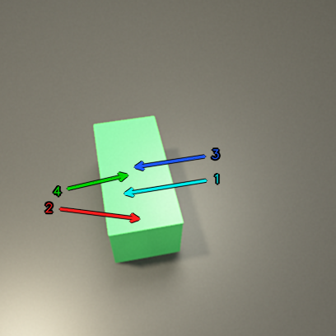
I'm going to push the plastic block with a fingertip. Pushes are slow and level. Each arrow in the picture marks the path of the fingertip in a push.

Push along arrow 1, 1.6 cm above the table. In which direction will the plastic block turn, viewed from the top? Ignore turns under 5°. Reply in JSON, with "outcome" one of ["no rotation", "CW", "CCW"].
{"outcome": "no rotation"}
